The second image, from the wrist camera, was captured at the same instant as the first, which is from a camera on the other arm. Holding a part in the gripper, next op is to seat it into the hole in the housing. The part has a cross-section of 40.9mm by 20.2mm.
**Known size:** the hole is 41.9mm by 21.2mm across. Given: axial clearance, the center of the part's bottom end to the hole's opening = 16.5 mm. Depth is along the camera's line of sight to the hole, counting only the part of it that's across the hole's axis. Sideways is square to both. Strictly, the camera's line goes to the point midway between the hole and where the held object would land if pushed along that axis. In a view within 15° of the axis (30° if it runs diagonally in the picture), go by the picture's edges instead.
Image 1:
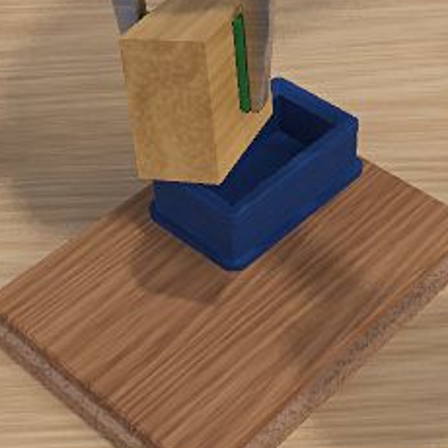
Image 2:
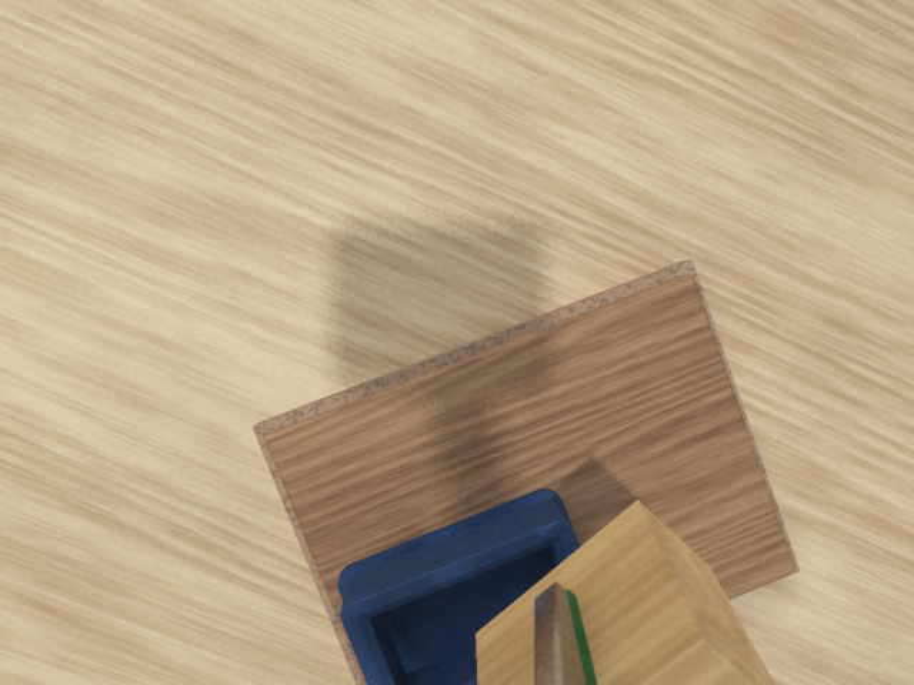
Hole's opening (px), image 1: (256, 140)
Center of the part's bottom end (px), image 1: (209, 144)
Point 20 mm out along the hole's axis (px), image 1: (255, 82)
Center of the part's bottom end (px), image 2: (590, 599)
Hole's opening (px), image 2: (479, 630)
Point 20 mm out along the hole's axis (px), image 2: (491, 681)
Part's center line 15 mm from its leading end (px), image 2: (606, 659)
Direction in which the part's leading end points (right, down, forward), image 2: [0.00, -0.32, 0.95]
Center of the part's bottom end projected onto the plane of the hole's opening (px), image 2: (569, 566)
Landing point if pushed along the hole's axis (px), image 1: (212, 193)
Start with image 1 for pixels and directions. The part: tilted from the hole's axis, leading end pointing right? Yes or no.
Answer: Yes
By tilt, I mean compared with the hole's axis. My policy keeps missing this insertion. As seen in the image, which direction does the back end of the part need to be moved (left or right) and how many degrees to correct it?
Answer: Right, 2.6 degrees
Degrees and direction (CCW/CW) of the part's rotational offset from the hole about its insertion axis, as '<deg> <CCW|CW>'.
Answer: 25.7 CCW
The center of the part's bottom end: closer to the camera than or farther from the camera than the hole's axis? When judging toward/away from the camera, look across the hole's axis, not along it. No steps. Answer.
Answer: Closer
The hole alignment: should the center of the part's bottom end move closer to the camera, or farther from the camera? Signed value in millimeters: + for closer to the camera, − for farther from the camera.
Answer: -19.8
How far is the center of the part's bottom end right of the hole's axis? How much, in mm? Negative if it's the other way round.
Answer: -12.2
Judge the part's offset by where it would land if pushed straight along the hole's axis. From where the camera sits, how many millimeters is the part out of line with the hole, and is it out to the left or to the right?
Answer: 12.2 mm, to the left
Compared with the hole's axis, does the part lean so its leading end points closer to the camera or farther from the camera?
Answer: Closer
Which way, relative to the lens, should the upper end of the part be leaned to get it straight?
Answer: Toward the lens
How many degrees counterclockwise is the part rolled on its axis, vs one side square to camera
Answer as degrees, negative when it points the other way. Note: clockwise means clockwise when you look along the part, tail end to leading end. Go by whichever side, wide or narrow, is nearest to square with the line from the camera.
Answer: -22.8
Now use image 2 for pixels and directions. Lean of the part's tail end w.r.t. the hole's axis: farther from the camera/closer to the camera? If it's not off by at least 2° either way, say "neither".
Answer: Farther
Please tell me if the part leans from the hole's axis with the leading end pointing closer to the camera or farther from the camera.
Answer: Closer
